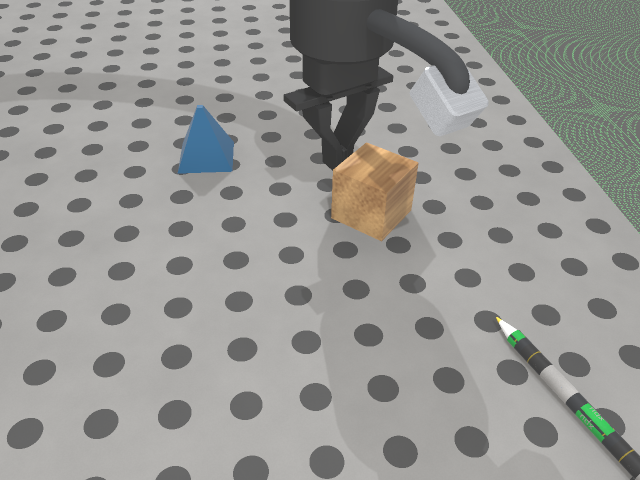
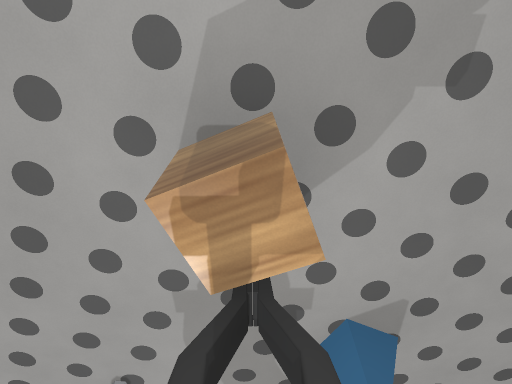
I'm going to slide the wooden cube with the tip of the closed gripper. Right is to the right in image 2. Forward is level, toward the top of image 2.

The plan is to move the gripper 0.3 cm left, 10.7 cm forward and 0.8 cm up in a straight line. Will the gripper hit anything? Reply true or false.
true
